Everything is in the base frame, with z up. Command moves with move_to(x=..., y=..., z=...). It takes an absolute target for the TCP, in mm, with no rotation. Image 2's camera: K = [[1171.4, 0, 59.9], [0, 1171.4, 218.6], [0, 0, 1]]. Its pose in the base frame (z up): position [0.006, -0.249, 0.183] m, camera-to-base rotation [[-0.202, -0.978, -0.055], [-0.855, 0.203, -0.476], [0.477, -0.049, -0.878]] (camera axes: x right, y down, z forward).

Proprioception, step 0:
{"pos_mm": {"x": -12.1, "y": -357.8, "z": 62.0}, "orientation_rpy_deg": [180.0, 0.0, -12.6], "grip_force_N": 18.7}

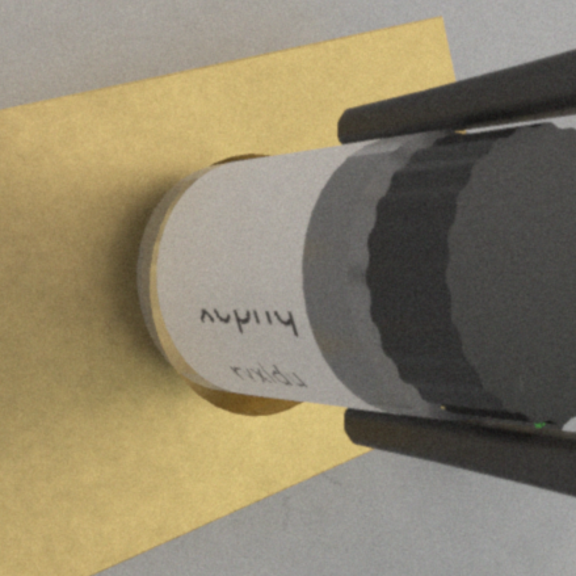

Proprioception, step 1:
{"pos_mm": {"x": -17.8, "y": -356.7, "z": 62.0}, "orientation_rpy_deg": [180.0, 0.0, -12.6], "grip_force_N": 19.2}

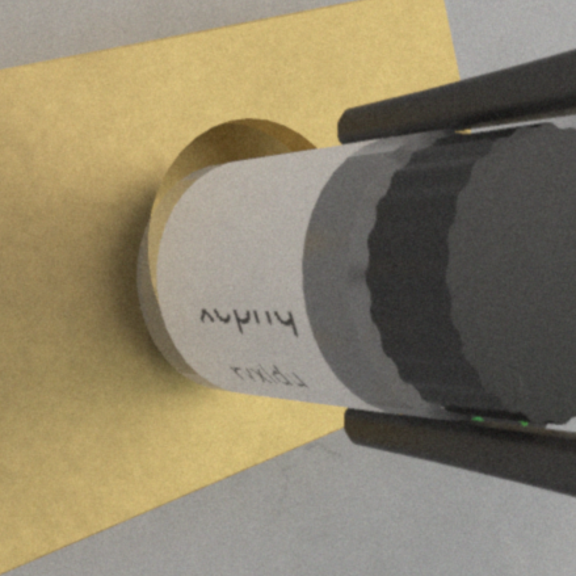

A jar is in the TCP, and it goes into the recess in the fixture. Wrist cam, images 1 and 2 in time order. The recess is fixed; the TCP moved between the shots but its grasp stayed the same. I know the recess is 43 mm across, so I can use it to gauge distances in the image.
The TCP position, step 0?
{"x": -12.1, "y": -357.8, "z": 62.0}
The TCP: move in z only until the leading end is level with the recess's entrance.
move_to(x=-17.8, y=-356.7, z=58.6)
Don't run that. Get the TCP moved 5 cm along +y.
move_to(x=-17.8, y=-306.7, z=62.0)
